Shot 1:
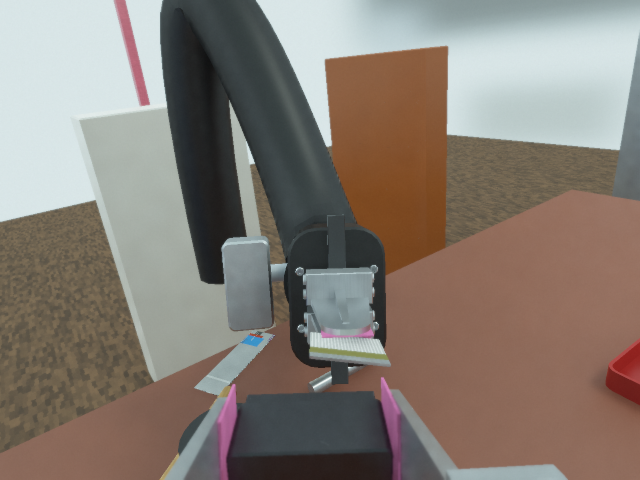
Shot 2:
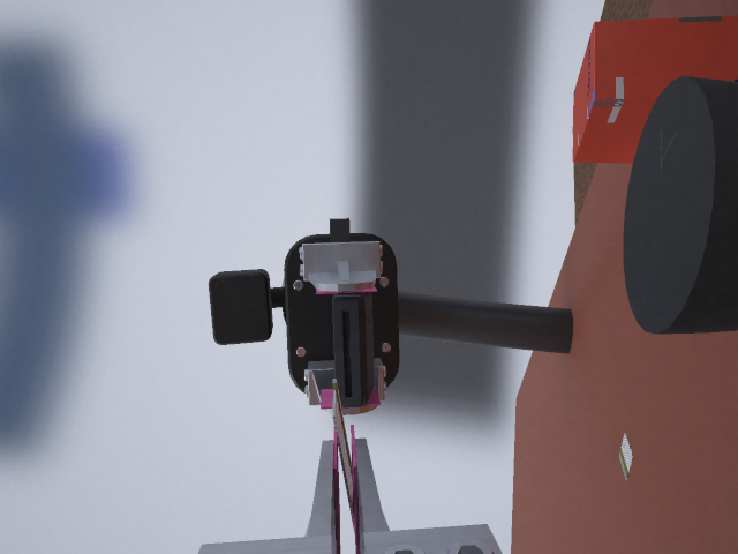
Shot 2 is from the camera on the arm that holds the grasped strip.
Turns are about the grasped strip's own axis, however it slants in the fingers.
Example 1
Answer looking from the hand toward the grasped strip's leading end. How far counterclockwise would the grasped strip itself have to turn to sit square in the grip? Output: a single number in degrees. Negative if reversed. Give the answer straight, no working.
-8

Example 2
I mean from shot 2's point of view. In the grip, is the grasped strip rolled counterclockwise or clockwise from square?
counterclockwise

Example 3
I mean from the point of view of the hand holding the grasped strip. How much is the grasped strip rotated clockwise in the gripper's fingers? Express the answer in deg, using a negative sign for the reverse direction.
-8

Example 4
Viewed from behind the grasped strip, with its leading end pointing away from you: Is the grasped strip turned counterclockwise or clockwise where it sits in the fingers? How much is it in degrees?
8° counterclockwise
